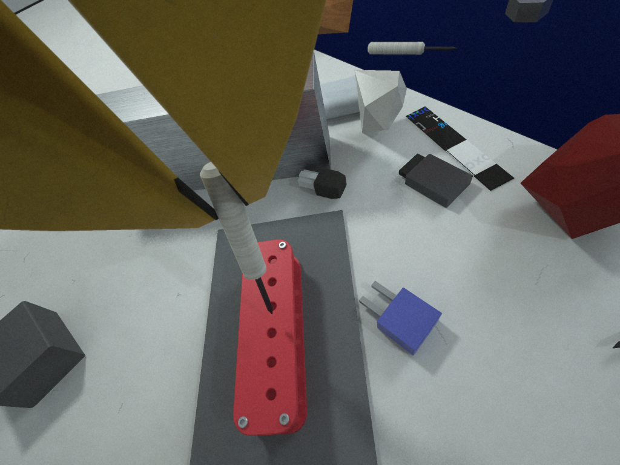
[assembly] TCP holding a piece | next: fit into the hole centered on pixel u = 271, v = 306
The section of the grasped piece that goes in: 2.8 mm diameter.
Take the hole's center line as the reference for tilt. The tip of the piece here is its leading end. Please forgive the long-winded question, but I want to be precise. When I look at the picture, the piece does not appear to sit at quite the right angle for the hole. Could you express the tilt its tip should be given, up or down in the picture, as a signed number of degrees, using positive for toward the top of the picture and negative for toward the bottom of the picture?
+19°
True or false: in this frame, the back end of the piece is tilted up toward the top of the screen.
True
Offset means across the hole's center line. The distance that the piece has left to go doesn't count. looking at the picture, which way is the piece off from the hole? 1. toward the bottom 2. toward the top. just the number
1
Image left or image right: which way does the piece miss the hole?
Image right
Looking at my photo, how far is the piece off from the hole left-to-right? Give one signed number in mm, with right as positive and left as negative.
+3 mm
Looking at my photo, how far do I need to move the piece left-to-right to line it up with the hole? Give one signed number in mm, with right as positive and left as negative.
-3 mm
